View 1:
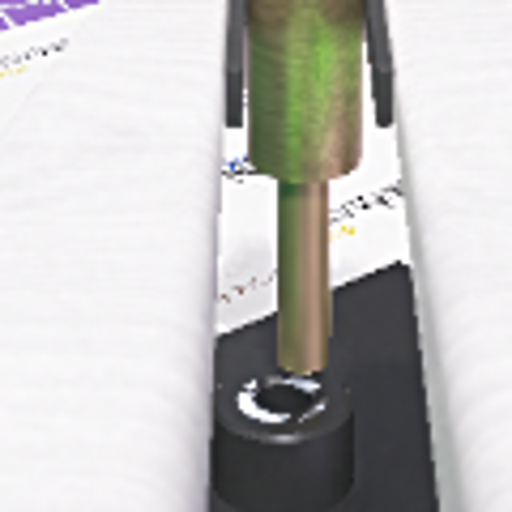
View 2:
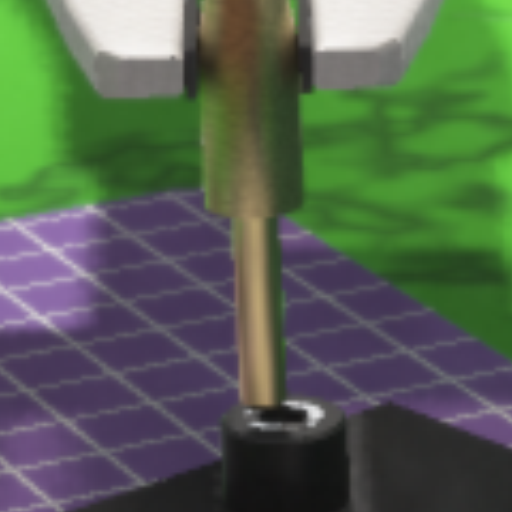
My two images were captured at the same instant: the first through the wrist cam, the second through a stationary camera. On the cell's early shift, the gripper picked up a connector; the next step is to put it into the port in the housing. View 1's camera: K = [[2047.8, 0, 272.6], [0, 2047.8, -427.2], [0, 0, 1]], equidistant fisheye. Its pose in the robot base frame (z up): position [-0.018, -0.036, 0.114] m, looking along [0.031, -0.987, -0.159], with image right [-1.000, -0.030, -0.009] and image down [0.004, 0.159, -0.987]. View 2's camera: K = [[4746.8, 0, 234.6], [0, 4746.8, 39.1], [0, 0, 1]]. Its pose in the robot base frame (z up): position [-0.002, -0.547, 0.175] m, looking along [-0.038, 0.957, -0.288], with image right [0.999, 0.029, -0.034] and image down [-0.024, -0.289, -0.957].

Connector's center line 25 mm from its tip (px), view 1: (304, 71)
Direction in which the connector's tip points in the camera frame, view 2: [0.04, 0.96, 0.29]
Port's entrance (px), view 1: (282, 399)
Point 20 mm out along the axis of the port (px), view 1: (279, 167)
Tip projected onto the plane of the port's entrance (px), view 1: (303, 386)
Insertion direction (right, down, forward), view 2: [0.03, 0.96, 0.29]
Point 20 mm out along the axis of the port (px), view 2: (276, 192)
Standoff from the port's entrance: 2 mm
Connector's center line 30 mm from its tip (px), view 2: (248, 64)
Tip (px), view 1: (303, 366)
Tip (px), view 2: (263, 404)
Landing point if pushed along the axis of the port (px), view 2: (264, 424)

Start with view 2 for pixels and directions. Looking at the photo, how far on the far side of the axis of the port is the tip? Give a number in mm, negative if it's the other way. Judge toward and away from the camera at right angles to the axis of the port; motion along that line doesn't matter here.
-2

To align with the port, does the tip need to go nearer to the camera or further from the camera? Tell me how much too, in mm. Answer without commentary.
Further, 2 mm

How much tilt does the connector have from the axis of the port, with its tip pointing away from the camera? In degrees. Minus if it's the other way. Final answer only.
0
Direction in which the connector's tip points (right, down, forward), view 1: [0.00, 0.99, 0.16]
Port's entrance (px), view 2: (283, 416)

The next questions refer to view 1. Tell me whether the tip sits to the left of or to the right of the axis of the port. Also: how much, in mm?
Right, 2 mm
